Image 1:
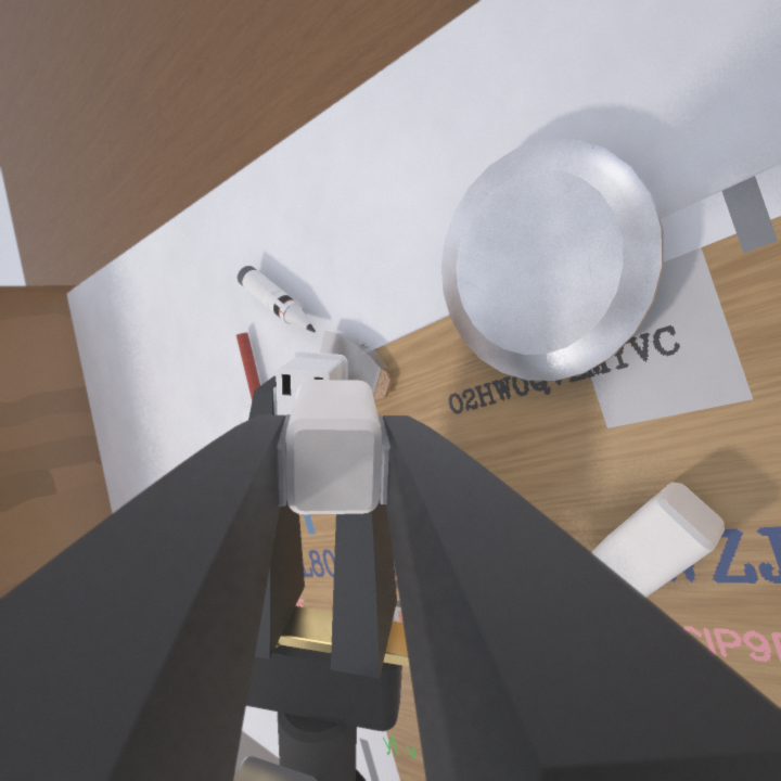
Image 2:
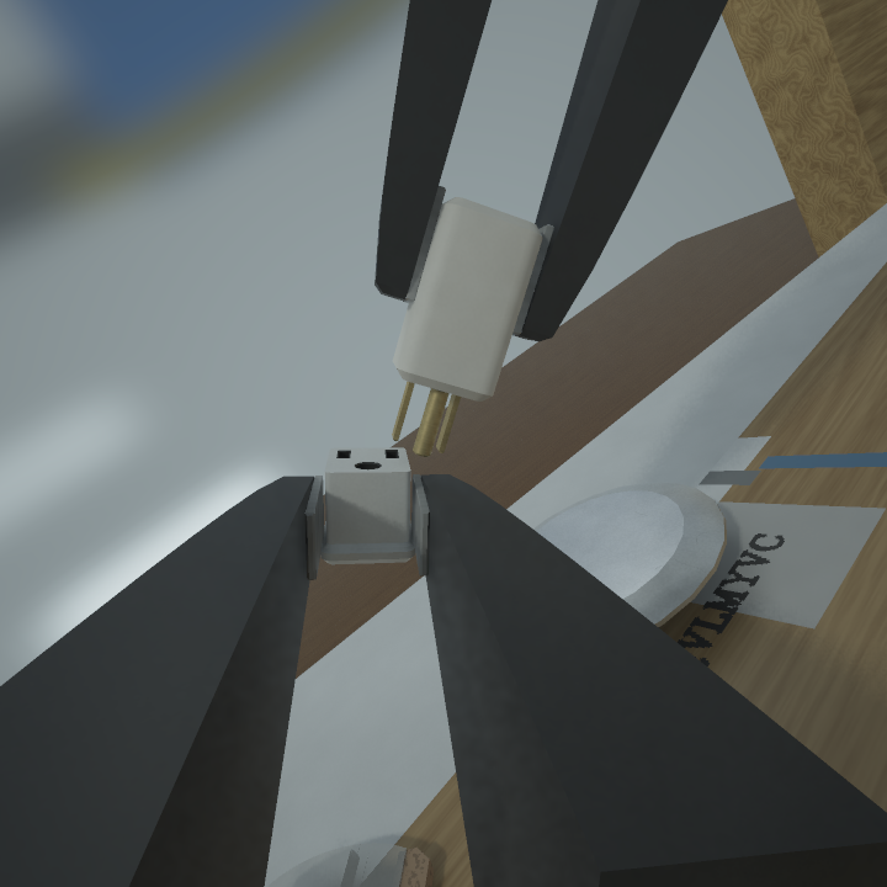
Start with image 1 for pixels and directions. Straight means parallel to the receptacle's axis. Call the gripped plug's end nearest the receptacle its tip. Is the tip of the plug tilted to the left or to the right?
The tip is tilted to the left.

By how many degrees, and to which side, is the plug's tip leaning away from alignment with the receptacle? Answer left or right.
15 degrees, left

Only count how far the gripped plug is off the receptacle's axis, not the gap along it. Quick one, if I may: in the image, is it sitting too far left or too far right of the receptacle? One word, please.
right
